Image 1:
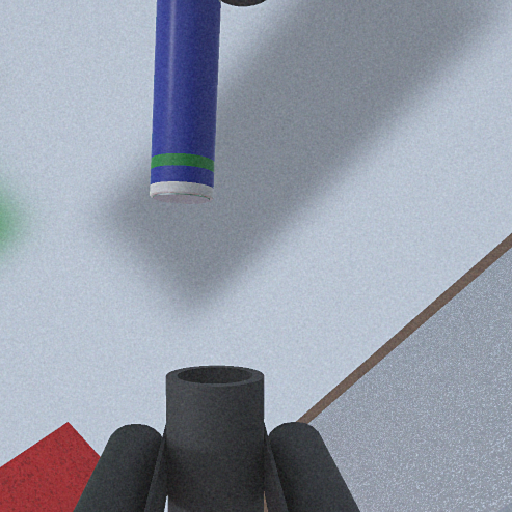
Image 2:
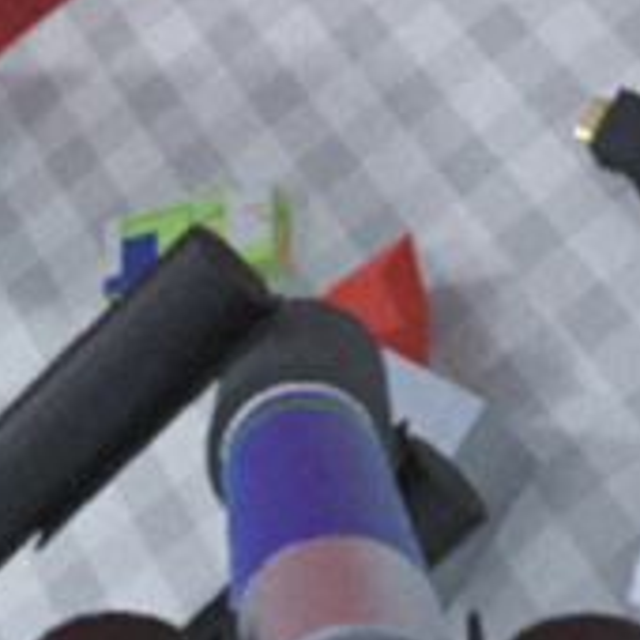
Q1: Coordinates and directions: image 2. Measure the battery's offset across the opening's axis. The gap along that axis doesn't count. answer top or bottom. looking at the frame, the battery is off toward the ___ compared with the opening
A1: top

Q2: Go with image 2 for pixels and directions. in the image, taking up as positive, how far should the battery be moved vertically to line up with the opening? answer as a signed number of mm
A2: -7.9 mm

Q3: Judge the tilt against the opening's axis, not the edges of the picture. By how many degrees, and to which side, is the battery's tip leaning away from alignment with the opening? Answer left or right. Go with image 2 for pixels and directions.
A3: 4 degrees, left

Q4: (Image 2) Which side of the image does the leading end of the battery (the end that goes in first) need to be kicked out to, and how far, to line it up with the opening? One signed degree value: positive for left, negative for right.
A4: -4°
